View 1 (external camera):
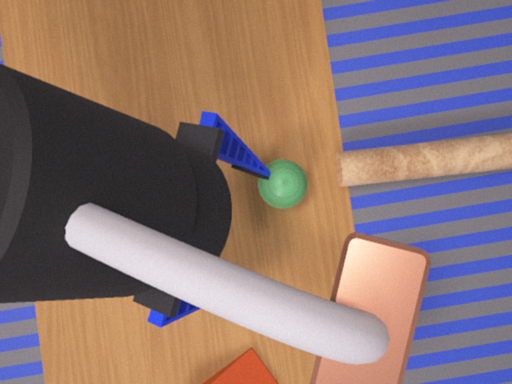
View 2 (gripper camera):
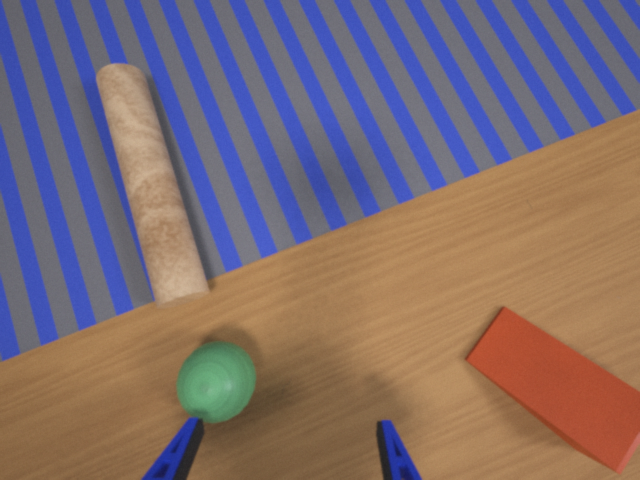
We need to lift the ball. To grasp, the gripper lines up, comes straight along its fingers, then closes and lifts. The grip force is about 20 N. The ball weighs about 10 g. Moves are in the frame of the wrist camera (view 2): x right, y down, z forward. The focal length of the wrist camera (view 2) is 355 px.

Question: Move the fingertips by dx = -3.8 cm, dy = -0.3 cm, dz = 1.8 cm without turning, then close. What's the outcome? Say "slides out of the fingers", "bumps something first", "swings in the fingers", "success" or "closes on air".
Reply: success

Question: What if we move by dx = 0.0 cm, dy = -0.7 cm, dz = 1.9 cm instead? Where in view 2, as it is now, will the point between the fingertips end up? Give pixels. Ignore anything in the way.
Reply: (293, 385)

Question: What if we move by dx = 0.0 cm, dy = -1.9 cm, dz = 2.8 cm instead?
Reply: (295, 349)

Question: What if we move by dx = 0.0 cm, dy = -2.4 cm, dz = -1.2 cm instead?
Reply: (287, 373)
